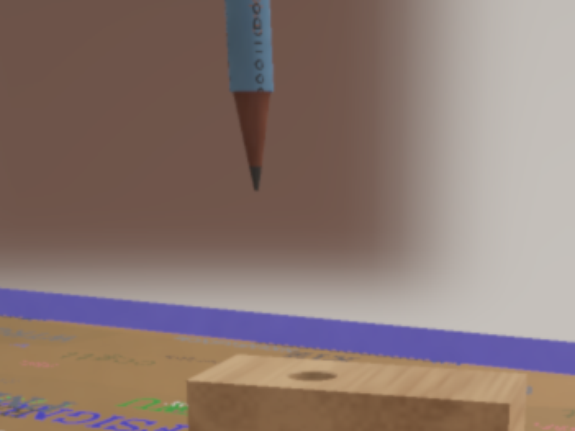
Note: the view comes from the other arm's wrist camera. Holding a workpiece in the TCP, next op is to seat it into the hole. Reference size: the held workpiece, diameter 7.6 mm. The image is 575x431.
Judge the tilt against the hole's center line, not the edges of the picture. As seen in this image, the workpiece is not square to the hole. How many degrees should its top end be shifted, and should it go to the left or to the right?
2 degrees, to the right
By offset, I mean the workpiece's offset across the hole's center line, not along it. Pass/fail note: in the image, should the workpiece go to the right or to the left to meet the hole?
To the right
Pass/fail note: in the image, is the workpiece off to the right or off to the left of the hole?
Off to the left
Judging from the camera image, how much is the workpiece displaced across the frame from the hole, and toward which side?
9.6 mm toward the left
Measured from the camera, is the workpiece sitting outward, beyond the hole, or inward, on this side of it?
Outward
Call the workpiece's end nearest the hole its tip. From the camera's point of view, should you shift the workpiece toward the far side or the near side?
The near side
